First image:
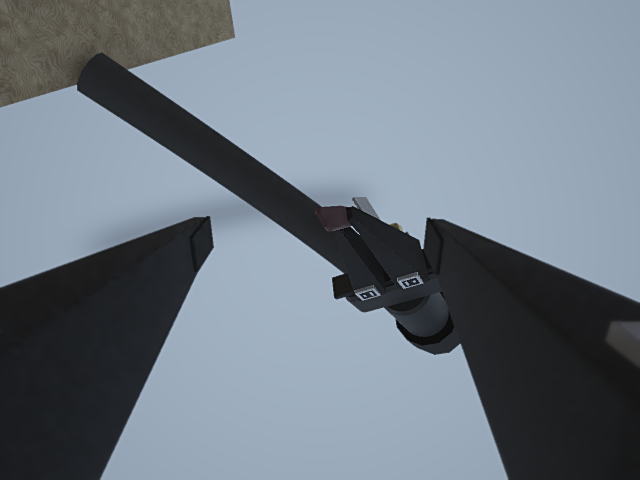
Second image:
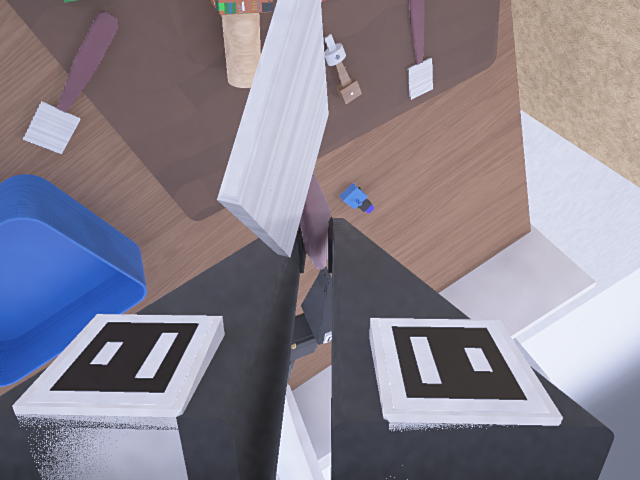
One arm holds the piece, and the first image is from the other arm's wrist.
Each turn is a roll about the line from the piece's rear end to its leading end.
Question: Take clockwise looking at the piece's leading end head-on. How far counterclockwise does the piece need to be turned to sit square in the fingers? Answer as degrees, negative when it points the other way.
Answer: -14
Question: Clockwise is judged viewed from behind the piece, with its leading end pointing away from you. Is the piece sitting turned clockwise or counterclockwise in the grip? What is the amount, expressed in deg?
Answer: 14° clockwise
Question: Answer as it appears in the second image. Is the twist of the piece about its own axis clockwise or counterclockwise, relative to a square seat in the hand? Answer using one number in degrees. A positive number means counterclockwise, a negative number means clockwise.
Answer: -14
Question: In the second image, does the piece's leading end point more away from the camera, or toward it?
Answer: away
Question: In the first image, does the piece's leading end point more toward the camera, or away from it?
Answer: toward
